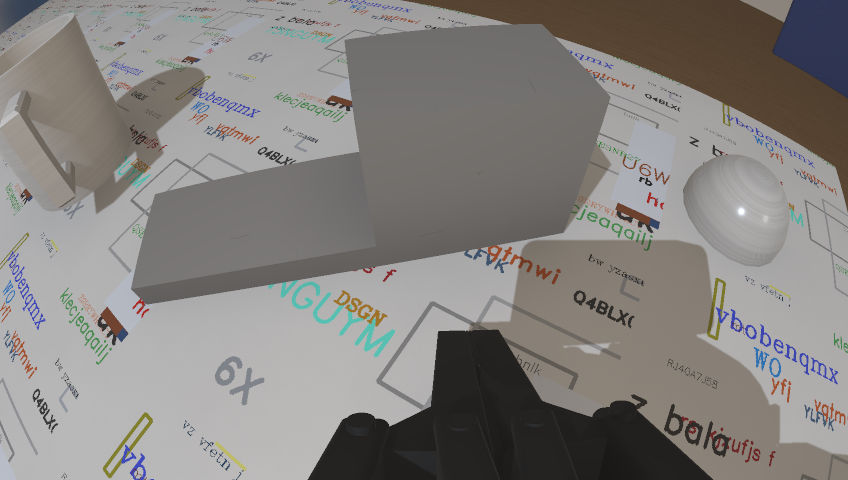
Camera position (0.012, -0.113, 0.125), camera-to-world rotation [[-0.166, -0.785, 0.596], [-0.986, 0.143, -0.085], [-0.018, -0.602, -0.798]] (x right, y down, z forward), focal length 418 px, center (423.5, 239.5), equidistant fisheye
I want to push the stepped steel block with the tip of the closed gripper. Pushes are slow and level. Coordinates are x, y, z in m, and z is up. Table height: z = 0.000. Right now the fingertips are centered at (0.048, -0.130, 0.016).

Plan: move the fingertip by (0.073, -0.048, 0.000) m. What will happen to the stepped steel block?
It slides, and turns counterclockwise by about 20° (seen from above).

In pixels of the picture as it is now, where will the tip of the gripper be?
(543, 165)

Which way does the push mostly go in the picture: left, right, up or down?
up

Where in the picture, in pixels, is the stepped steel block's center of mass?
(416, 156)
